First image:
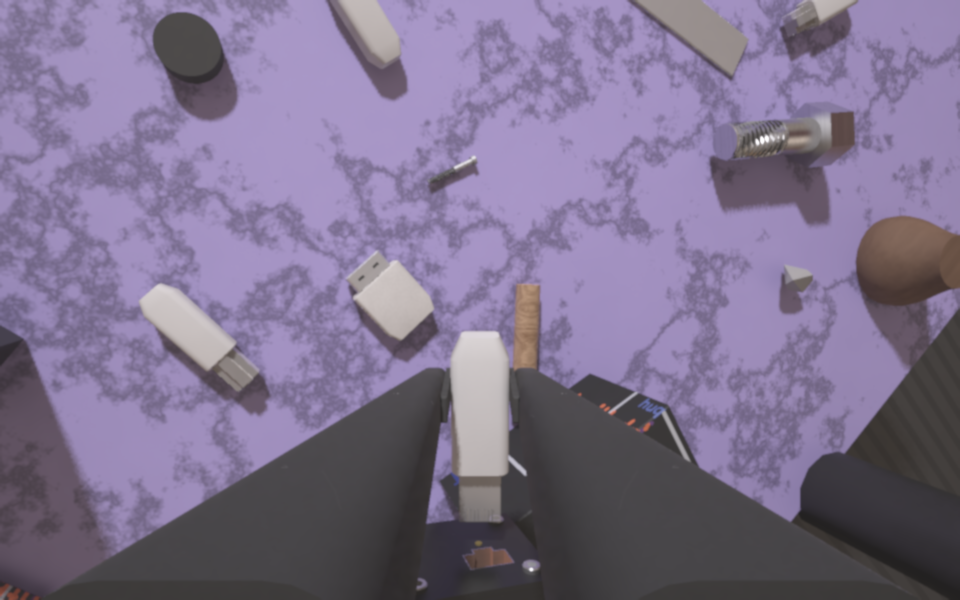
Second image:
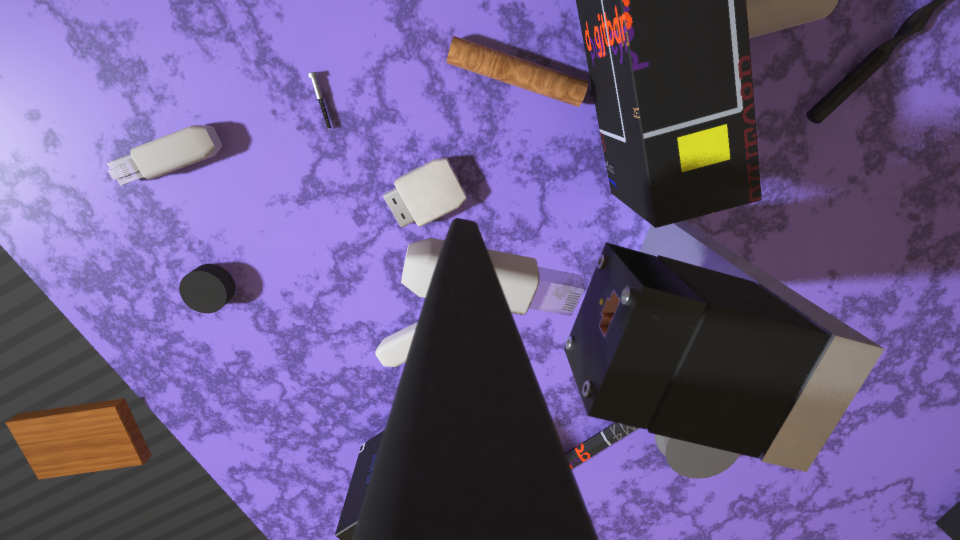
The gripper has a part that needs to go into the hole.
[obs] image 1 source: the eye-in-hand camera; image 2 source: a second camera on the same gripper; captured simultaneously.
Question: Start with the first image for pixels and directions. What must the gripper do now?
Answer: Swing the part's rear end 5° to the far side, pivoting on its tip. Roll it 18° counterclockwise, as seen from its rear end. Shift the part 2.6 mm right and 7.3 mm to the near side. Then guide it straight in.
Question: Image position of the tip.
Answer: (480, 516)
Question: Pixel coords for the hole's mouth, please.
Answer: (488, 559)
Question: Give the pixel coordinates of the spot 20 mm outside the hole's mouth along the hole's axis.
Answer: (489, 488)
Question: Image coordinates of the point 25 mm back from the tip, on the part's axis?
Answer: (480, 434)
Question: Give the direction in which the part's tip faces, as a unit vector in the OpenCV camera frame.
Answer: [0.00, 0.99, 0.16]
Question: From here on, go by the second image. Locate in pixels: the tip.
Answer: (576, 295)
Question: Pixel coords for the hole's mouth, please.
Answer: (609, 313)
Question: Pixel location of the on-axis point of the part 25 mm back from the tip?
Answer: (499, 281)
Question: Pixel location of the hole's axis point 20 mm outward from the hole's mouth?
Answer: (545, 296)
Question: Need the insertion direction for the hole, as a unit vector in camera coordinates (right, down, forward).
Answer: [0.96, 0.25, 0.12]
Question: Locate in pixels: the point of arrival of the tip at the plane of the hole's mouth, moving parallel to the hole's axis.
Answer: (602, 302)
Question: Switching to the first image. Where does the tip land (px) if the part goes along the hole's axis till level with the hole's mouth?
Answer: (479, 545)
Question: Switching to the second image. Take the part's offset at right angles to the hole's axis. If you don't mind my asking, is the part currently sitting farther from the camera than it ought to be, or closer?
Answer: farther
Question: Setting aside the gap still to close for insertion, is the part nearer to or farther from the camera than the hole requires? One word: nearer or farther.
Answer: farther
